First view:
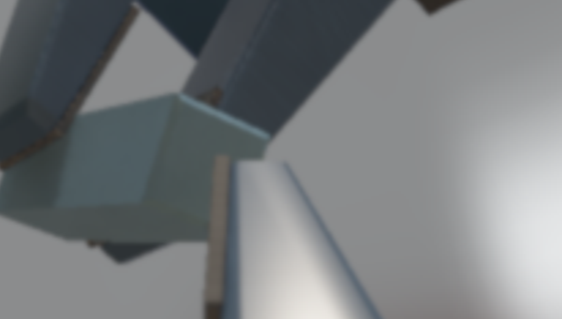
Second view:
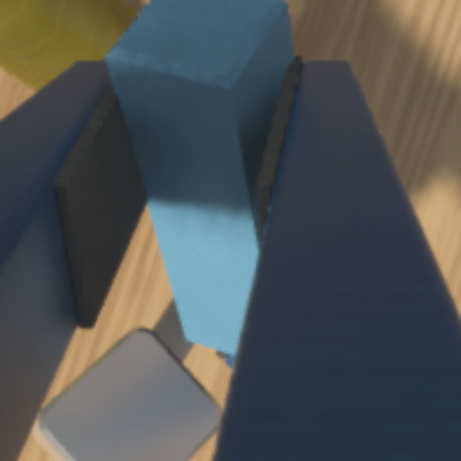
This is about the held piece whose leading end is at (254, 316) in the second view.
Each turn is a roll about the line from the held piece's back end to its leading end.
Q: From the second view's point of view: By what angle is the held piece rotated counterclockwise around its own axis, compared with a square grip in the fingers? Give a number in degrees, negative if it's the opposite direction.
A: -19
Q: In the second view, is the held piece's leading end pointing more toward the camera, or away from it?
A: away
